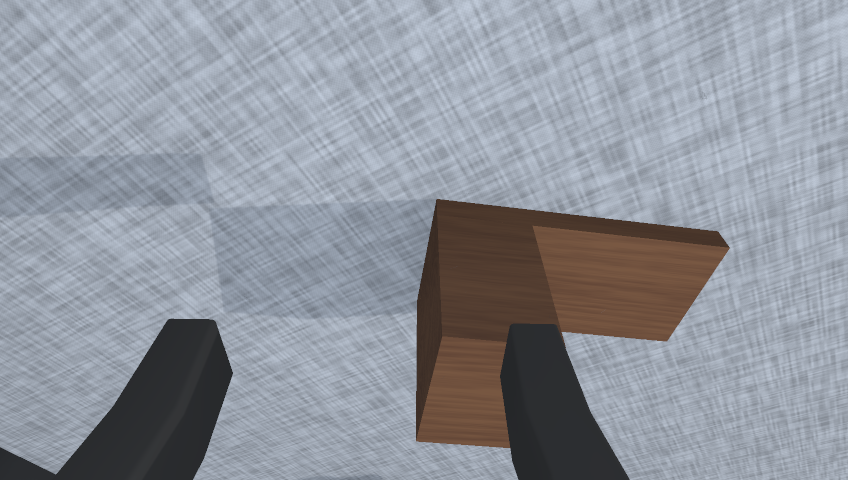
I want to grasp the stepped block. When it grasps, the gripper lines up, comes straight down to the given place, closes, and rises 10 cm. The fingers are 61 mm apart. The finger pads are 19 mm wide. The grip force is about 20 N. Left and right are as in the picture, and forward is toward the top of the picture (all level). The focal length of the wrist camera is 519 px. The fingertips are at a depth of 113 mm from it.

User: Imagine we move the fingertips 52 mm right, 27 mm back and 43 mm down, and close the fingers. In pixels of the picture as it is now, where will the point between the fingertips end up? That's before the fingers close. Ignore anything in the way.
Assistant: (547, 296)

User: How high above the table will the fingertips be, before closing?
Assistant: 35 mm

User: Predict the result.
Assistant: A finger hits the stepped block on the way in.

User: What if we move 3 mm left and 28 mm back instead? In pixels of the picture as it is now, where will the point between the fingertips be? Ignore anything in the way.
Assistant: (363, 421)

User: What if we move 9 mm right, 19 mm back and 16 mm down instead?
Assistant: (407, 348)

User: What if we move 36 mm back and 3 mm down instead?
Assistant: (376, 427)
